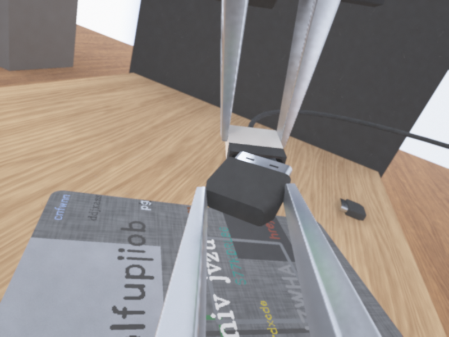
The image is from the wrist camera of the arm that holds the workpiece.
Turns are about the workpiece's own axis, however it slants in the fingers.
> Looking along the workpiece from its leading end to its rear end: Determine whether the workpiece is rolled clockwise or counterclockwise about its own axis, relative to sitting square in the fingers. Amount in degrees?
Counterclockwise, 3°
